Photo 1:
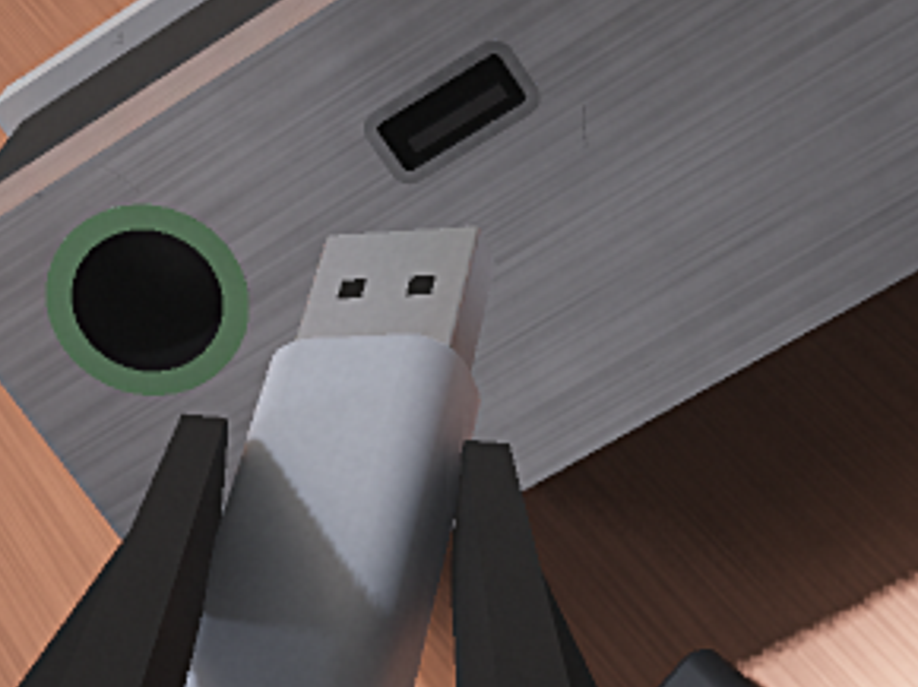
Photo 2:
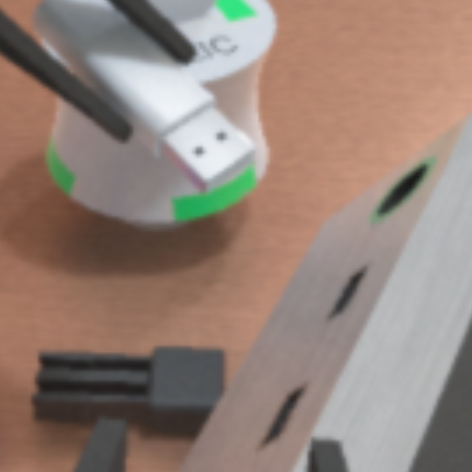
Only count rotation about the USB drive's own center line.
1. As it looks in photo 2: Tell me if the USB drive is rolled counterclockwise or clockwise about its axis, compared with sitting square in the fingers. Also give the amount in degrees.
22.1° clockwise

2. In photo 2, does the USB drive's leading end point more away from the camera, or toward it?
toward

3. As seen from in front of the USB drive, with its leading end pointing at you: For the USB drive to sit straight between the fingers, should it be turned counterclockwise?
yes

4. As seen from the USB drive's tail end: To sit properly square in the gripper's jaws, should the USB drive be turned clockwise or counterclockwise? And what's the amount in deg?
22.1° clockwise
